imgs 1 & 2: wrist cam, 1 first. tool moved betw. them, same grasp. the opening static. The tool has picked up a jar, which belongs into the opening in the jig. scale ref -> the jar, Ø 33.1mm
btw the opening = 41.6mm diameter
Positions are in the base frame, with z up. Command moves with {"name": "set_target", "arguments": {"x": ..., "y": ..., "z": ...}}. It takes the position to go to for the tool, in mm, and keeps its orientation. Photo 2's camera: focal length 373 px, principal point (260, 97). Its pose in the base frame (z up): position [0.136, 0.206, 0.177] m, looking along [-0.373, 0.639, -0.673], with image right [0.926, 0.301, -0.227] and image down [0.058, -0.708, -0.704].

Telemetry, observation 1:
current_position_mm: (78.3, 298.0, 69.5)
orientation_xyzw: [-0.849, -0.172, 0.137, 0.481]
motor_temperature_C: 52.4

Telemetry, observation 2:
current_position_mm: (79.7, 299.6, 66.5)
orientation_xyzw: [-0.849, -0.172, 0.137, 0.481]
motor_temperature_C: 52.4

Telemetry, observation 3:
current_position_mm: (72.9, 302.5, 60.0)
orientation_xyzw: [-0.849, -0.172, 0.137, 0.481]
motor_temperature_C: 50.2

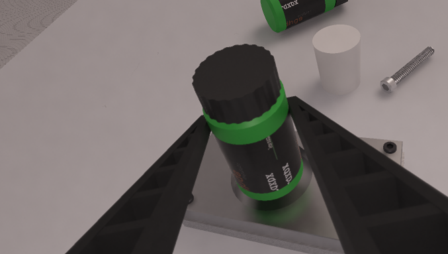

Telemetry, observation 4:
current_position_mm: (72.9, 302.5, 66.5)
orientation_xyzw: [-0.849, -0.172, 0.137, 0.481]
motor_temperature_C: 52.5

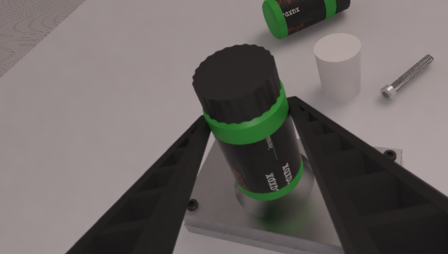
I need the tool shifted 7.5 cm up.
{"name": "set_target", "arguments": {"x": 72.9, "y": 302.5, "z": 141.5}}
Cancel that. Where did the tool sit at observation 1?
(78.3, 298.0, 69.5)
